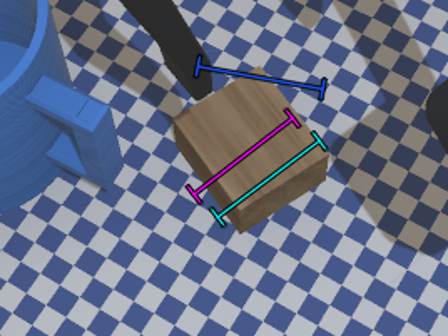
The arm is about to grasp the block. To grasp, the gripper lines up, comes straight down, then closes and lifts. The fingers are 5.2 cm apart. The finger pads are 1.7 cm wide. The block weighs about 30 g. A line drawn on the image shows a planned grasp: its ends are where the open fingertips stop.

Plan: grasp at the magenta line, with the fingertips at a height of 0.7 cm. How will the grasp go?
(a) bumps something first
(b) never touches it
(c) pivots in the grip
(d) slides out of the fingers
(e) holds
e
